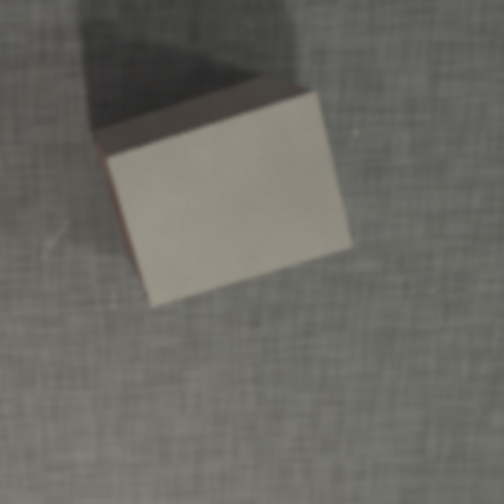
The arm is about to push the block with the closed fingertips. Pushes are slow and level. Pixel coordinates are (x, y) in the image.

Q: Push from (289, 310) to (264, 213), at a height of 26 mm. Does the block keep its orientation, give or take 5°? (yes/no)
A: no

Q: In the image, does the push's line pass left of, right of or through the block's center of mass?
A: Right of it

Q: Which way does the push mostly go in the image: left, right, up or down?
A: up
